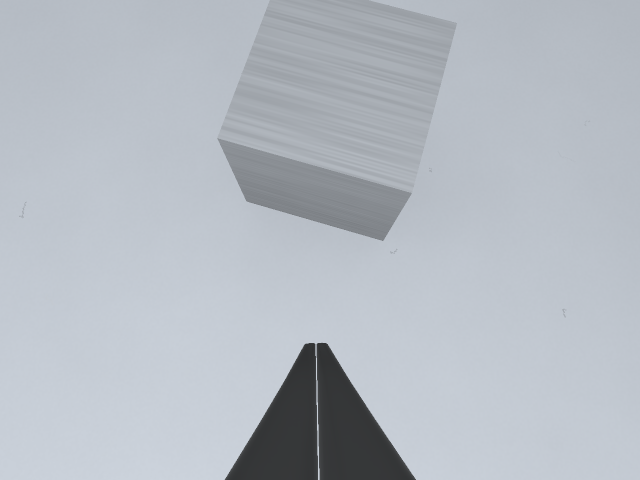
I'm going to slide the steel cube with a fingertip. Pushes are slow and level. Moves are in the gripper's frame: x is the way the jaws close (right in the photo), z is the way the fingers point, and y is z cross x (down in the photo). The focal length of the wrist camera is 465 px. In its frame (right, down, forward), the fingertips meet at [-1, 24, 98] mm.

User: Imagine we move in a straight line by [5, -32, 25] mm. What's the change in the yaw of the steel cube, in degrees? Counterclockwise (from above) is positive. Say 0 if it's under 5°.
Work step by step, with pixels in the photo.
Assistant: The push goes from [316, 354] to [332, 171].
In the photo, it goes mostly up.
The center of mass is at [337, 124]. Projected to the push's height, it's at [336, 133].
The push's line passes through the center of mass.
Pushing up, through the center of mass, slides it with almost no turn.
Answer: 0
